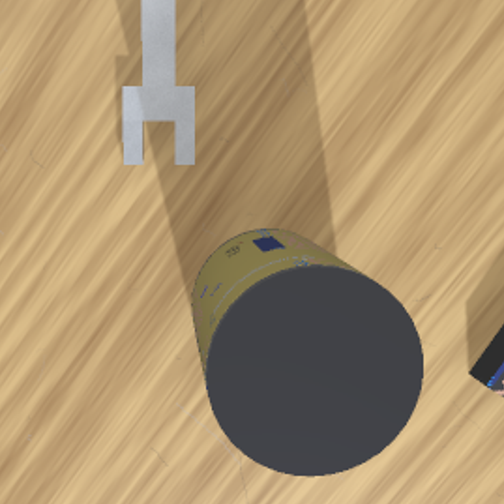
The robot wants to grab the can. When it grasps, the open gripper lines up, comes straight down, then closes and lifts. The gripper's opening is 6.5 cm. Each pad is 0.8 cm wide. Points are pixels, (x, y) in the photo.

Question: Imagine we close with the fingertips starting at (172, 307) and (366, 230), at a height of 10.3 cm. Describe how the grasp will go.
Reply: It slips out as the fingers close.
